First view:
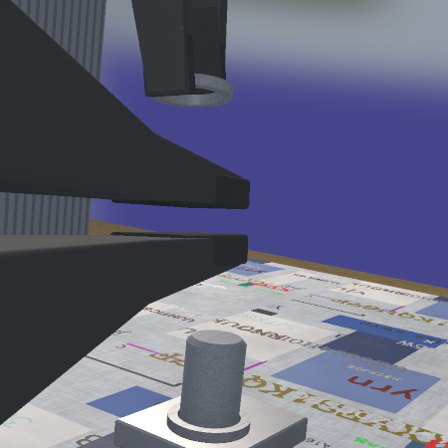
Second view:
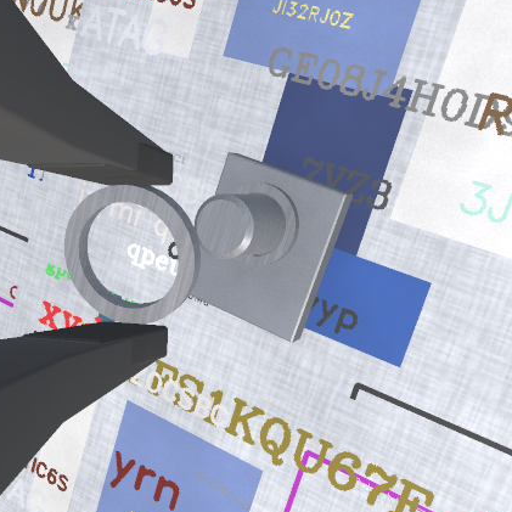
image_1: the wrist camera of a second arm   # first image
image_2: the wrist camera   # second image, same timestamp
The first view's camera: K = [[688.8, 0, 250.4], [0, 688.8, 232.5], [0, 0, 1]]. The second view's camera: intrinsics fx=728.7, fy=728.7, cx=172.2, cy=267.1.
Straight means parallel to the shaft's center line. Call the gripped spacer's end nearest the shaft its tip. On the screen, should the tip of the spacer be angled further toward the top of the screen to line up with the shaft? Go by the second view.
No
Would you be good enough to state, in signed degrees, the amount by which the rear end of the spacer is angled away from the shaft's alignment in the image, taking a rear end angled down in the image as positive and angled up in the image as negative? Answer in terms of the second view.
+10°
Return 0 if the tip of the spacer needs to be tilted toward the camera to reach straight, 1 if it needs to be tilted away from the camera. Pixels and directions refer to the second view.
0
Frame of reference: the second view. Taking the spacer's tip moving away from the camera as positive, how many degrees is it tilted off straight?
6°
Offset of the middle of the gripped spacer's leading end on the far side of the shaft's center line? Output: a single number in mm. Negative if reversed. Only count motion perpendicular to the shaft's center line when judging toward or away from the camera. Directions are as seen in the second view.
-20.5
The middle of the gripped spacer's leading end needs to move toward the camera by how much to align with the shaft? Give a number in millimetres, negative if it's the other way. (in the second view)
-20.5
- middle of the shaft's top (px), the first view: (217, 336)
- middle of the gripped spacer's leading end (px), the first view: (189, 96)
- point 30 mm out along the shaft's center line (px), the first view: (225, 259)
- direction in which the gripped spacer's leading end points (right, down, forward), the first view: [-0.02, 1.00, -0.07]
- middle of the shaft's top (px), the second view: (220, 226)
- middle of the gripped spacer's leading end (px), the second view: (134, 252)
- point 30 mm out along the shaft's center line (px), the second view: (179, 229)
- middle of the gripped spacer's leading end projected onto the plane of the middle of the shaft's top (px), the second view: (277, 235)
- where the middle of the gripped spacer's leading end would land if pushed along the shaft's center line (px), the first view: (168, 326)
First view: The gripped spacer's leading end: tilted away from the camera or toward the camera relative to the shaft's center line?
toward
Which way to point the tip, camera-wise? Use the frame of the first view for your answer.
Away from the camera.
